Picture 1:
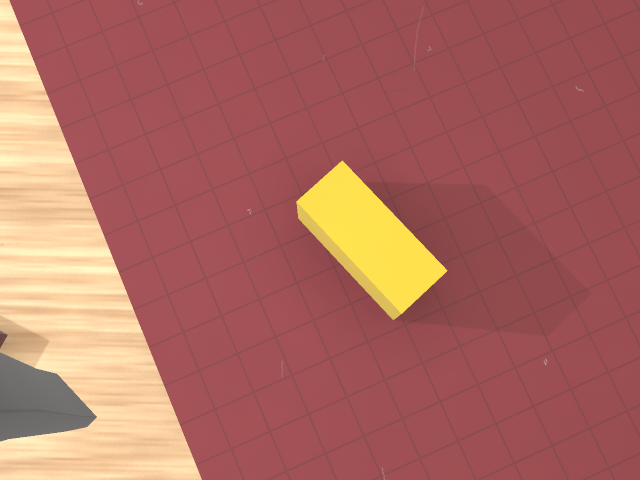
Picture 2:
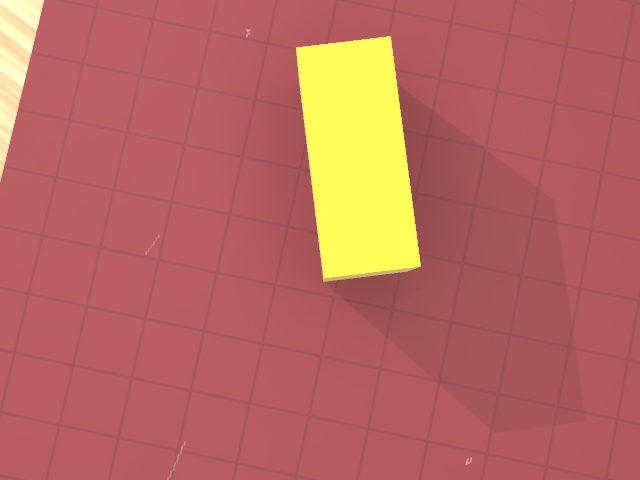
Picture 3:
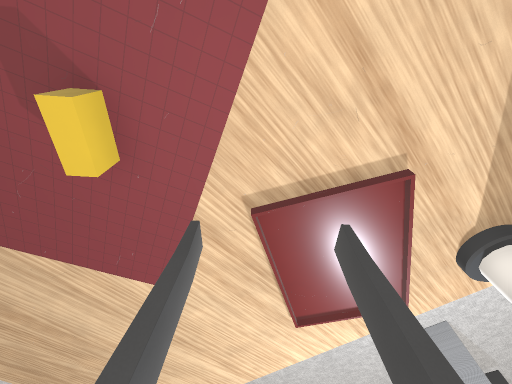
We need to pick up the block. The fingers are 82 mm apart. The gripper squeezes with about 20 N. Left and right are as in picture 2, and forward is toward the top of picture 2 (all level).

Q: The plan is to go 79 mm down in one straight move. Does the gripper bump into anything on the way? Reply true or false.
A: false
